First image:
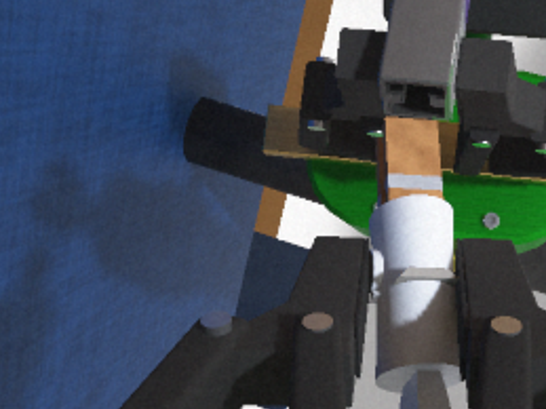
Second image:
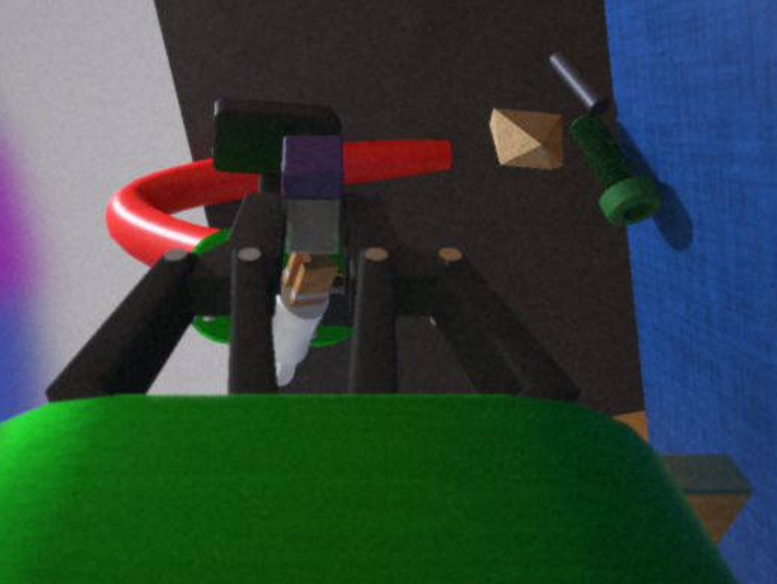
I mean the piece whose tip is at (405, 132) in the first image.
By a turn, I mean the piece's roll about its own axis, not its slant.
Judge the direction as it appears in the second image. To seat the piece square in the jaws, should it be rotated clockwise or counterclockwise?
Clockwise
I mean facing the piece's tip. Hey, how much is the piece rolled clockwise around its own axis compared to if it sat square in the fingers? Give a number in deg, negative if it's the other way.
-13
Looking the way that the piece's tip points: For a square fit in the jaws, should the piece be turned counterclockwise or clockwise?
Counterclockwise
